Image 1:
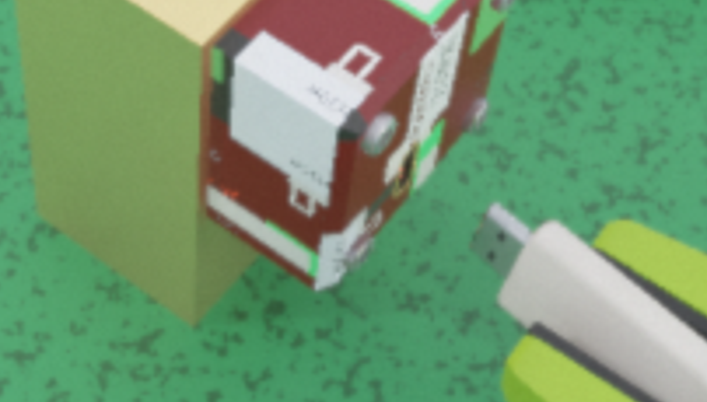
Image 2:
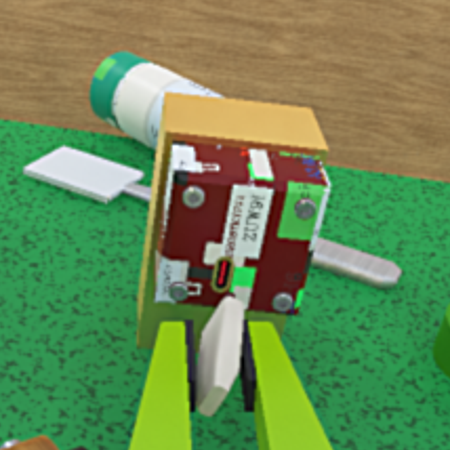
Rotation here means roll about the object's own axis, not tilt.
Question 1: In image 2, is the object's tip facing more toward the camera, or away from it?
away
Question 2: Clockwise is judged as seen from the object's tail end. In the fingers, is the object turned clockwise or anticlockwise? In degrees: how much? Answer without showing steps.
25° clockwise
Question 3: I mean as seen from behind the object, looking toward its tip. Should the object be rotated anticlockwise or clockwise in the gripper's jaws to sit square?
anticlockwise
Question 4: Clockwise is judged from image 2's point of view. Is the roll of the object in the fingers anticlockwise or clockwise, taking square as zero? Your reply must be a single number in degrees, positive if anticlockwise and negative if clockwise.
-25
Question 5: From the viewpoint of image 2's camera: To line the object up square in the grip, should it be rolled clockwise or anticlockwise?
anticlockwise
